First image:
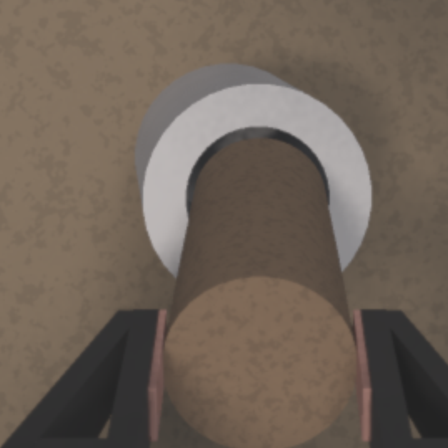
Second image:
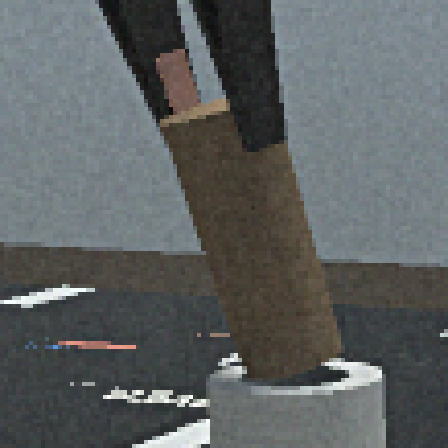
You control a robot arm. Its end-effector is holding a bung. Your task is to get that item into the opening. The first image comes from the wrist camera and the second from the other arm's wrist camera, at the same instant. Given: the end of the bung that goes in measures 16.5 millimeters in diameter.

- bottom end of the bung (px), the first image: [259, 199]
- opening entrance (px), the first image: [257, 197]
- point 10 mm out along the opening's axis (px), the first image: [266, 210]
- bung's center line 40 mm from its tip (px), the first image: [259, 362]
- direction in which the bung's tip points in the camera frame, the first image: [0.00, -0.30, 0.96]
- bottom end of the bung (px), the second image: [294, 362]
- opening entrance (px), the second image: [295, 376]
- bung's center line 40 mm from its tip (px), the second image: [217, 110]
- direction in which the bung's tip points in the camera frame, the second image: [0.29, 0.95, 0.08]
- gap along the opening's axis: 2.1 mm
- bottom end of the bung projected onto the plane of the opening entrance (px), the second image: [295, 376]
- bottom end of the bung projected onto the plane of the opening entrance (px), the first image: [258, 197]
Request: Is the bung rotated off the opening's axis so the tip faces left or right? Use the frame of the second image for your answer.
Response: right
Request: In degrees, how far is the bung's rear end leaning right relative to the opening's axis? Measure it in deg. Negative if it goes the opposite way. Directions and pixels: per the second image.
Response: -14
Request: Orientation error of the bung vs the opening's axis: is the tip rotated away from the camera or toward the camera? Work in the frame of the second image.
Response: away
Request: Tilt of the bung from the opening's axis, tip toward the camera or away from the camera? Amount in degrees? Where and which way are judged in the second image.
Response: away, 2°
